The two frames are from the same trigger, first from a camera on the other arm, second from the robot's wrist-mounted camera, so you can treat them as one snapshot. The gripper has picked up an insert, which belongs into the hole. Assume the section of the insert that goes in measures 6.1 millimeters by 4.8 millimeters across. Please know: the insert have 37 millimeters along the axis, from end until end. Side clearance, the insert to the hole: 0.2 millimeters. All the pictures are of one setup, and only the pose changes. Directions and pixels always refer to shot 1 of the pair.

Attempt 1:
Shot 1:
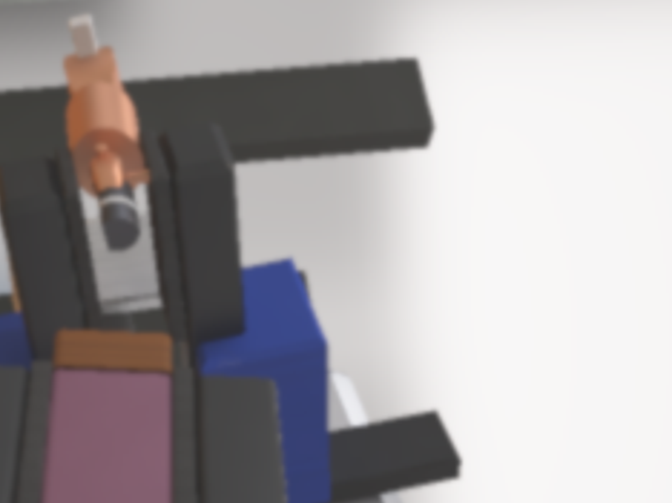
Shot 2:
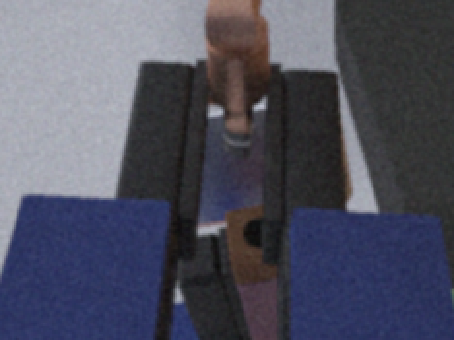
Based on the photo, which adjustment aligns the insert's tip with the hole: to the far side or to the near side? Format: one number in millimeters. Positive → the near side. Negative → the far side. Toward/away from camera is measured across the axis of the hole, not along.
-1.3
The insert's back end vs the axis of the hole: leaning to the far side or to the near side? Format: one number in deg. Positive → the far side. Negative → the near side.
-3.1
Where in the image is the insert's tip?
(117, 235)
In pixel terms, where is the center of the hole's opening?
(112, 371)
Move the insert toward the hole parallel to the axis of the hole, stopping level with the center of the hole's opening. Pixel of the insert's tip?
(111, 363)

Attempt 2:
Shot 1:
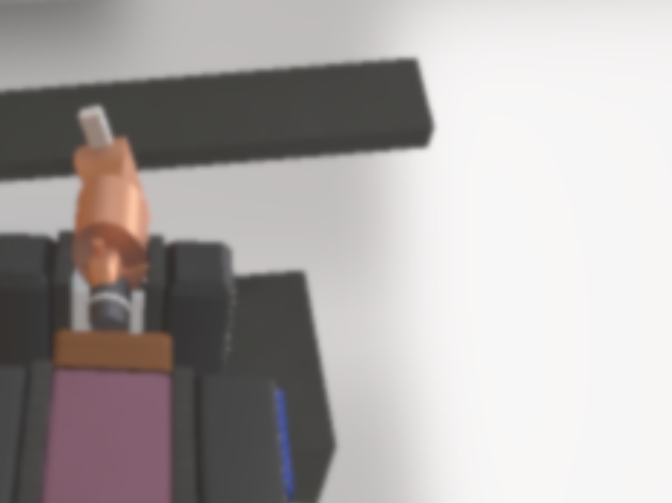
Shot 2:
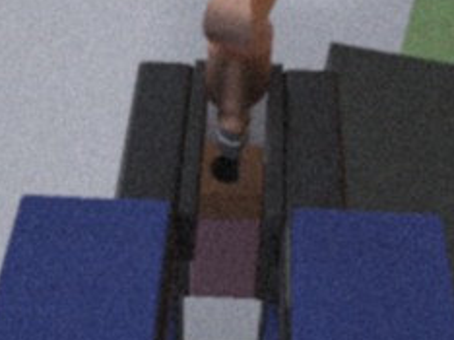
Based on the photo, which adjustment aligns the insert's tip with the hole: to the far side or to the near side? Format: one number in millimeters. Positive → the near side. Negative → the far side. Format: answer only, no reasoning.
+4.5
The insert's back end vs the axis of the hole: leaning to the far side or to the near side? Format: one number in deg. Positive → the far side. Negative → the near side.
0.0
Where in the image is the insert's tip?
(106, 333)
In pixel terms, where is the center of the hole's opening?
(112, 371)
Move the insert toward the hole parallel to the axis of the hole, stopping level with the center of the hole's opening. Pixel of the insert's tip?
(102, 398)

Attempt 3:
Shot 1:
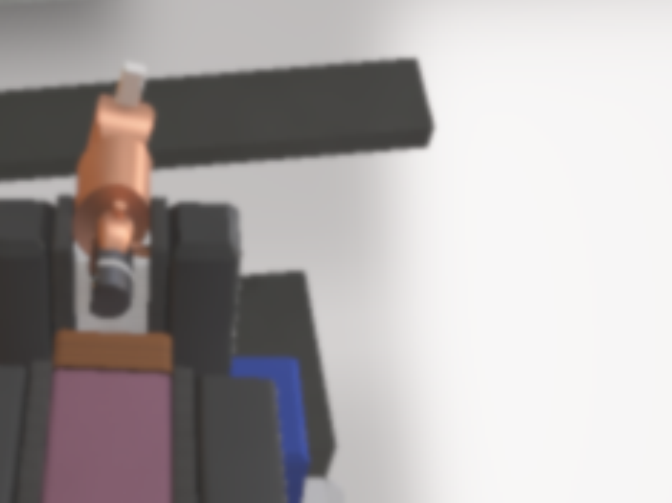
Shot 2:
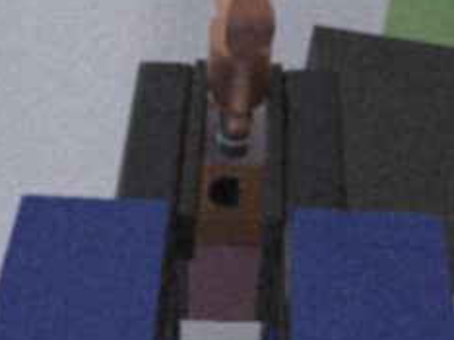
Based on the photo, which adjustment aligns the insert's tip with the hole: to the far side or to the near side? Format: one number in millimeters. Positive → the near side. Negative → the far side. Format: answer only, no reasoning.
-3.3
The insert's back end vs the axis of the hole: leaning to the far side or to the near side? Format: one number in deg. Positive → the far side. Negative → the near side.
-1.7
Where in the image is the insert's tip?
(107, 301)
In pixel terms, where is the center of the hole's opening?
(112, 371)
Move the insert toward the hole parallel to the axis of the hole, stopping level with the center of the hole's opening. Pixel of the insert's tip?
(104, 350)
